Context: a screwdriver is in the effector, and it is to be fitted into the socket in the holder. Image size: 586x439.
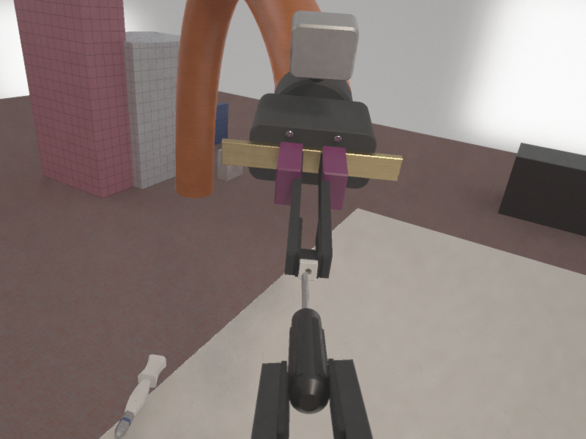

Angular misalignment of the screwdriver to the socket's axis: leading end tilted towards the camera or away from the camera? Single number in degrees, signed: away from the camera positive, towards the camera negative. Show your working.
If it were straight, the screwdriver would be seen about 21° from end-on
It's seen about 21° from end-on
Its back end leans 21 - 21 = 0°
=> 0
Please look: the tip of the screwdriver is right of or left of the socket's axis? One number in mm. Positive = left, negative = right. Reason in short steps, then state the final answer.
Leading end at [304, 275], socket at [308, 271]
Gap along the axis ≈ 6.0 mm
Pushed straight in, it lands at [304, 271]
Its miss has a component of 3.7 px left
Scale that way ≈ 2.03 px/mm
Offset = 3.7 / 2.03 = 1.8 mm
=> 1.8
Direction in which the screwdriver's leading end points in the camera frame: [0.01, -0.23, 0.97]
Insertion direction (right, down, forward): [0.01, -0.23, 0.97]
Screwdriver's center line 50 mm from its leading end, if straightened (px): [306, 323]
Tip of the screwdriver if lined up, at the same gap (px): [308, 276]
